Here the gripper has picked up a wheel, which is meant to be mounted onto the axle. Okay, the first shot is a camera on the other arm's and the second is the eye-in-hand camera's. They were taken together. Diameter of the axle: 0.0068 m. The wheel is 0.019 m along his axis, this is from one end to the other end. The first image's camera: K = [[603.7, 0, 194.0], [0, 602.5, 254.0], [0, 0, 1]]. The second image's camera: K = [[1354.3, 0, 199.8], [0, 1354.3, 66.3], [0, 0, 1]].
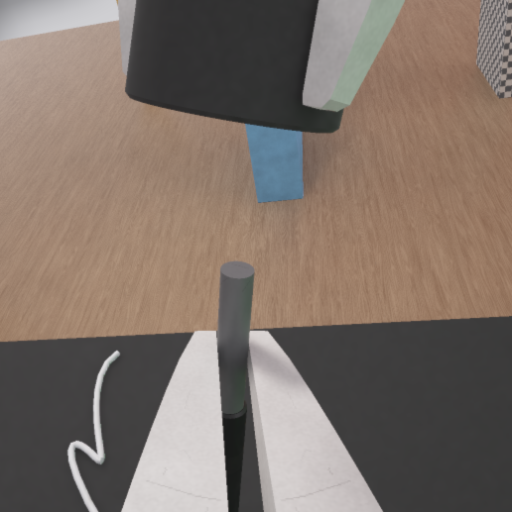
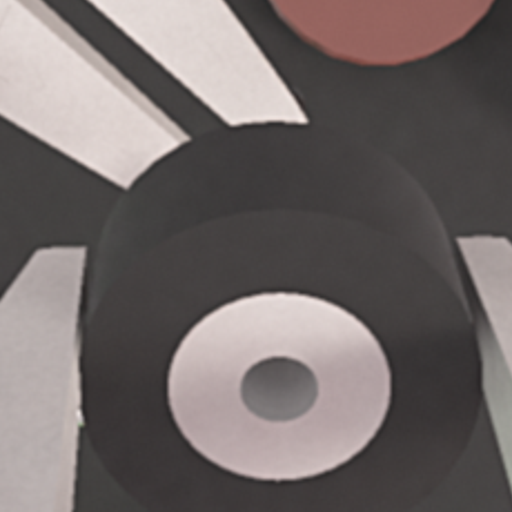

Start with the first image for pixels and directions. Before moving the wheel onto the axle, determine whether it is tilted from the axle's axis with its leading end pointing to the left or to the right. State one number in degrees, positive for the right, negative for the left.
-7

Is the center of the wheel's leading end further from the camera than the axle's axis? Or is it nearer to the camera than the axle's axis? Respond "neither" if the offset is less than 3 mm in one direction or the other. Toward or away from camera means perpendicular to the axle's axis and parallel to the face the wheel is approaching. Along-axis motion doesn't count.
neither

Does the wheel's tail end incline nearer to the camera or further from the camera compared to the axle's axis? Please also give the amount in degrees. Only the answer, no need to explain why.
Further, 12°

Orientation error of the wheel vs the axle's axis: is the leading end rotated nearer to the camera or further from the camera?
Nearer

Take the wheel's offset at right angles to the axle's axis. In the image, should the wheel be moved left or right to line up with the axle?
Right

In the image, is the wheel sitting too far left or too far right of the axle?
Left
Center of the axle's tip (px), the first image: [237, 269]
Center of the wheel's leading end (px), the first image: [231, 113]
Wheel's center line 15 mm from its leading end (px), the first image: [247, 20]
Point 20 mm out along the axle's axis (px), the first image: [243, 175]
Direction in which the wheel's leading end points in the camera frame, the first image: [-0.16, 0.94, 0.29]
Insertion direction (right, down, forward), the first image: [-0.02, 0.87, 0.49]
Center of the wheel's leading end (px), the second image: [272, 278]
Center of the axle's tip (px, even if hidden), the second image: [271, 228]
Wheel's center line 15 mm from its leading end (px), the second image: [277, 363]
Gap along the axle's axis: 31.8 mm
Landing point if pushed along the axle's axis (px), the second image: [278, 204]
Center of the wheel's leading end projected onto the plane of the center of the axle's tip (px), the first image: [223, 273]
